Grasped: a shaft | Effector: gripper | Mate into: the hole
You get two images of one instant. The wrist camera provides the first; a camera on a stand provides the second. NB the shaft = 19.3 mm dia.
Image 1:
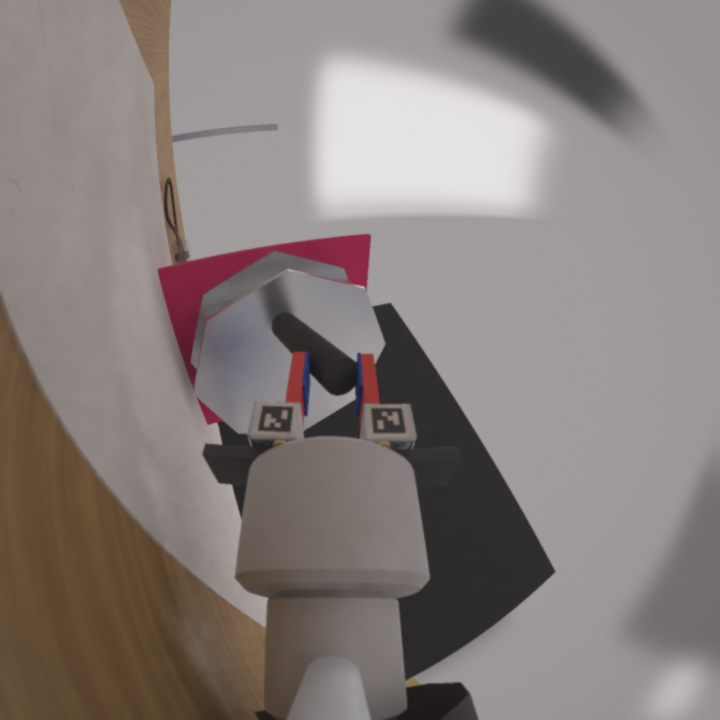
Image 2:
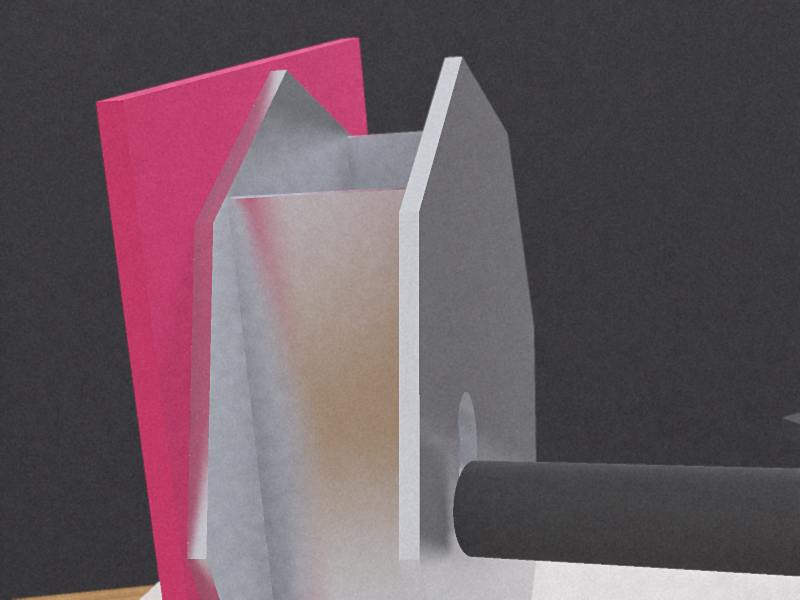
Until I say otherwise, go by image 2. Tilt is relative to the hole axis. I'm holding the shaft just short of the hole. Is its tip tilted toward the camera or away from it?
Away from the camera.
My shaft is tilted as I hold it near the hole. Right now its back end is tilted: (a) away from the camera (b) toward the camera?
b
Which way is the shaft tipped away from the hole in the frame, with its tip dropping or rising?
rising
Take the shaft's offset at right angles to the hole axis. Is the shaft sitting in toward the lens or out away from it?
in
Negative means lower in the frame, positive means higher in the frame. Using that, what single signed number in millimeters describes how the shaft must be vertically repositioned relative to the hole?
+13 mm
